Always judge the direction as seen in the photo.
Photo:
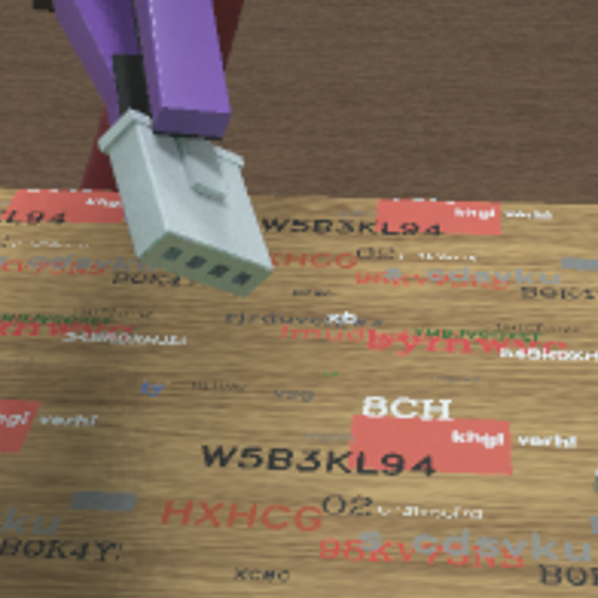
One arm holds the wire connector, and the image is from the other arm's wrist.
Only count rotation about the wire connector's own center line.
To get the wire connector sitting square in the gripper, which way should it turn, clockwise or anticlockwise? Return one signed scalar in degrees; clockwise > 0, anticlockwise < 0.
-26.4
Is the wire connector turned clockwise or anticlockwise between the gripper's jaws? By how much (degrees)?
Clockwise, 26.4°
